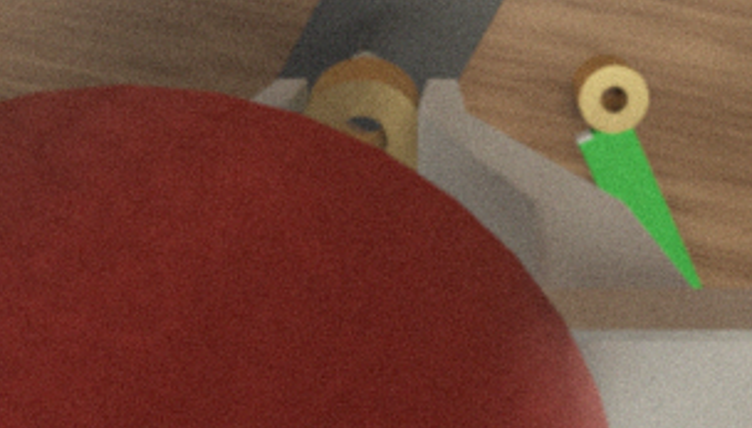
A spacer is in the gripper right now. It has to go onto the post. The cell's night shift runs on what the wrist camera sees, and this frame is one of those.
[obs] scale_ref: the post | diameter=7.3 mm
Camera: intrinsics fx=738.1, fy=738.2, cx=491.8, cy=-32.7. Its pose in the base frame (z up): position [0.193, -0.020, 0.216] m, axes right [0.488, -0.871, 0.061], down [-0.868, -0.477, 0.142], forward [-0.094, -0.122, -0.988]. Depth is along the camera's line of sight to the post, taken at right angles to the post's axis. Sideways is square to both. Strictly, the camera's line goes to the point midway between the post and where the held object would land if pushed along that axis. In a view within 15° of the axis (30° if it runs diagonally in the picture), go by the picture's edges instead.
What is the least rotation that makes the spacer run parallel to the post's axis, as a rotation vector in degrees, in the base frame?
[-4, -2, 0]
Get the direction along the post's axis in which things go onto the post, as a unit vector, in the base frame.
[0.00, 0.00, -1.00]
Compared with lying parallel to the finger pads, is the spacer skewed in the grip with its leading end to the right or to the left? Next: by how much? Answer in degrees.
7° left
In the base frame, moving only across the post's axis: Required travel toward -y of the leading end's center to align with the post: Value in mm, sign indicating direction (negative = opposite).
-2.4
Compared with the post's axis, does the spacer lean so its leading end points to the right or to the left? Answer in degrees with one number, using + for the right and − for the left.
-4
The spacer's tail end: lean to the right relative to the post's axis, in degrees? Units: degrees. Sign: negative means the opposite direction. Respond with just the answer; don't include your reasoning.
4
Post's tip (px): [365, 68]
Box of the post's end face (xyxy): [348, 52, 383, 85]
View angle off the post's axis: 17°
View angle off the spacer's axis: 19°
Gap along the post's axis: 27.0 mm
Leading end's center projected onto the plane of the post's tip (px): [378, 69]
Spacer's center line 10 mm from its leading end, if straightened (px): [358, 132]
